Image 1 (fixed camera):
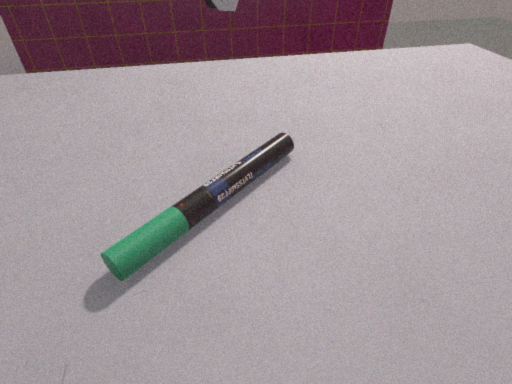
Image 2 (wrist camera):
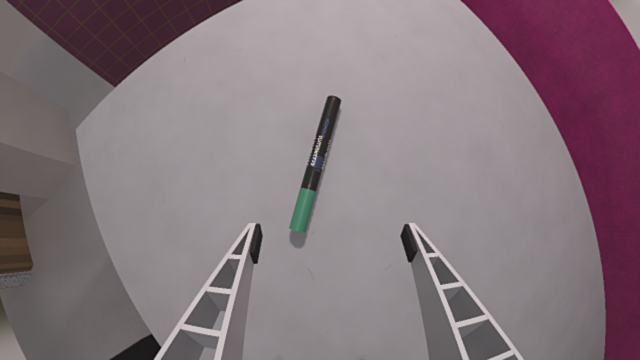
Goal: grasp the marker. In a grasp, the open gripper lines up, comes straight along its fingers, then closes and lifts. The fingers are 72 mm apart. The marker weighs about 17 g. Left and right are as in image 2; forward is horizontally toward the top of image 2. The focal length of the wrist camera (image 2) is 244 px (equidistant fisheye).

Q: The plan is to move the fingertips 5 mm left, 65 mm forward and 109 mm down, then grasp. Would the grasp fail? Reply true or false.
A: false
